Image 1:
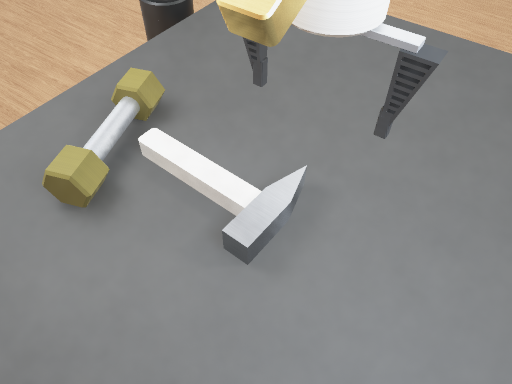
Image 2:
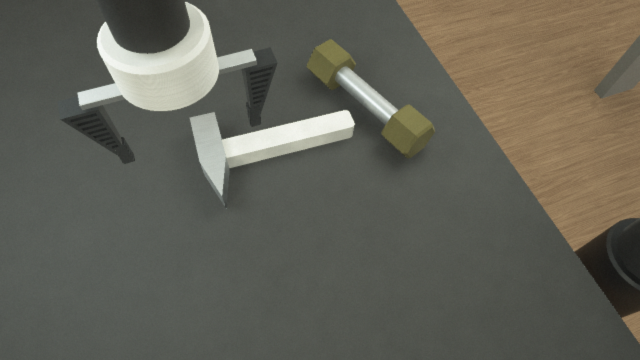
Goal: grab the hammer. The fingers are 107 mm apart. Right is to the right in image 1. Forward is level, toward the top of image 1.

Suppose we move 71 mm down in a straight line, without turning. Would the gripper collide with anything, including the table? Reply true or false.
false
